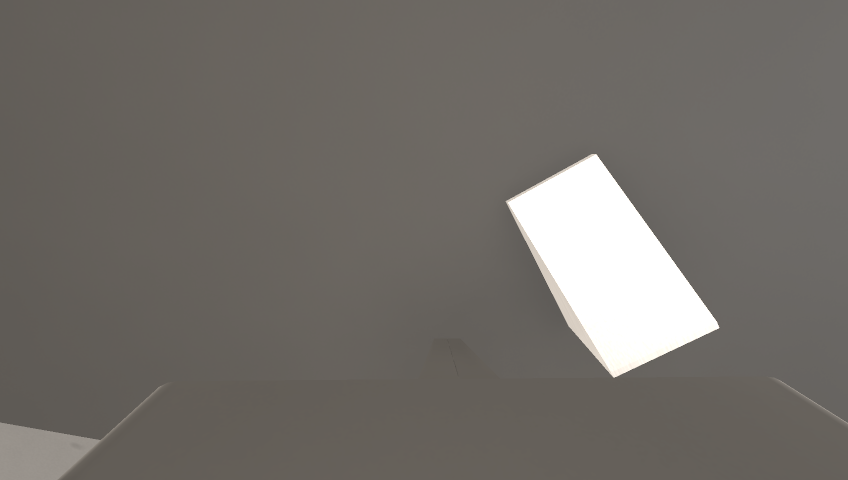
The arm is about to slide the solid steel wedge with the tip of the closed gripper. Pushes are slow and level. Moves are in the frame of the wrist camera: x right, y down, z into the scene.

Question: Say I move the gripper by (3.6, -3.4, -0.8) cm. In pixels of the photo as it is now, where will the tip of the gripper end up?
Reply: (562, 253)

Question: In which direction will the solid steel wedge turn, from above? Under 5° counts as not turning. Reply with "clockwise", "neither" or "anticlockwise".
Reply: clockwise
